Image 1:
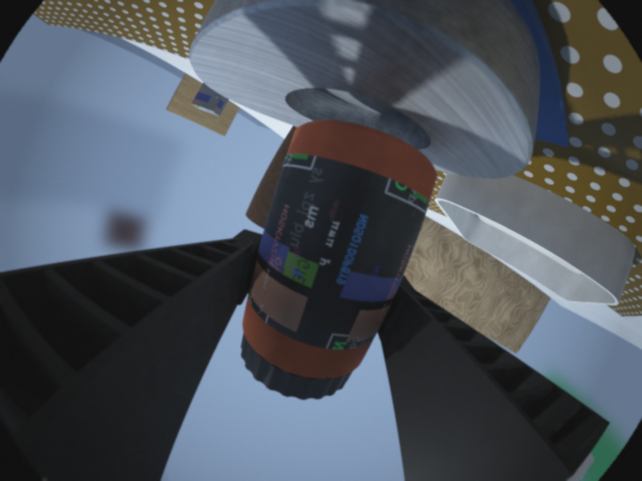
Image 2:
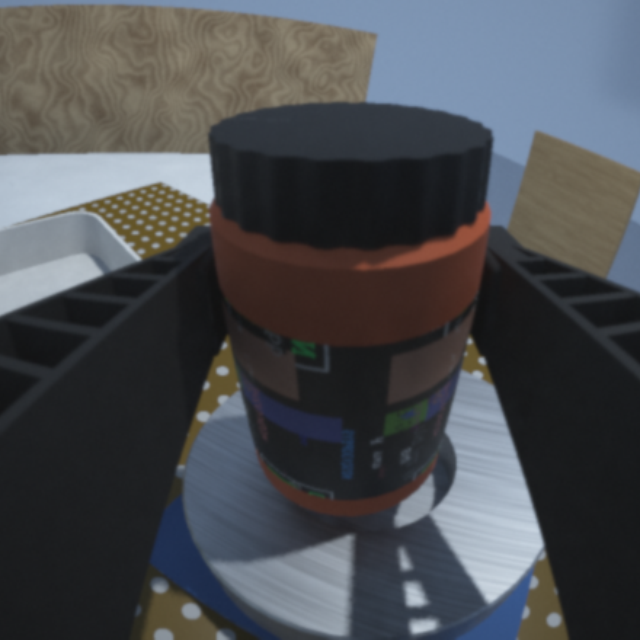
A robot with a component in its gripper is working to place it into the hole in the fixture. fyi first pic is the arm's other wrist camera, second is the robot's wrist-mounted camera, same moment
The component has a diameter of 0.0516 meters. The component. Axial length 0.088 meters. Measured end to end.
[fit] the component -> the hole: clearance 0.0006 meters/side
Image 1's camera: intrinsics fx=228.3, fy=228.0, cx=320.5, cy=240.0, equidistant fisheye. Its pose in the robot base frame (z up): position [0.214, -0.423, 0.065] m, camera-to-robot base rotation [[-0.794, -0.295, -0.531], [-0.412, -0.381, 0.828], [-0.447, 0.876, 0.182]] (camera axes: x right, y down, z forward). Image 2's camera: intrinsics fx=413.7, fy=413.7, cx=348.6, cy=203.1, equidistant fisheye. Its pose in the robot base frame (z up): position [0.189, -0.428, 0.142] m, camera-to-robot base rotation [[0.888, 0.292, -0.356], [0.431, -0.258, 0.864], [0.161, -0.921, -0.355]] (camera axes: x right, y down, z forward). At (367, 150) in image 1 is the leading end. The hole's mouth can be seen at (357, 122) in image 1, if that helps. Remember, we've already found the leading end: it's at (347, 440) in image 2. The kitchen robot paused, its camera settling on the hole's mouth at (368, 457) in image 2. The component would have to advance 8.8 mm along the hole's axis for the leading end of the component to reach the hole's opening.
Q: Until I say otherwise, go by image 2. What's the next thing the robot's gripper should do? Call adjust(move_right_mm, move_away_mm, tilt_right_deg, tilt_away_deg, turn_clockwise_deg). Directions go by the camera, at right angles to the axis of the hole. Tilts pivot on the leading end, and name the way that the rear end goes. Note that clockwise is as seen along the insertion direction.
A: adjust(6.3, 0.6, -1, 6, 0)
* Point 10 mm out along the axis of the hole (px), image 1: (348, 147)
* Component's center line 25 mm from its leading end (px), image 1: (345, 217)
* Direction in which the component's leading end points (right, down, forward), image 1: [0.31, -0.94, -0.18]
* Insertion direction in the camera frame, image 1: [0.30, -0.91, -0.27]
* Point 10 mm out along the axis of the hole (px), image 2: (369, 436)
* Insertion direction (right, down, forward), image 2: [0.00, 0.96, 0.29]
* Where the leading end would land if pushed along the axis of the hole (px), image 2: (347, 458)
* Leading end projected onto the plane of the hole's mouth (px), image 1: (374, 128)
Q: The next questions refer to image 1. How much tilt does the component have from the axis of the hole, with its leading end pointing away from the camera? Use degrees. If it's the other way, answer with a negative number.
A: 5.6
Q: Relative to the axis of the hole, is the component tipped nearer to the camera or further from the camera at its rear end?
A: Nearer
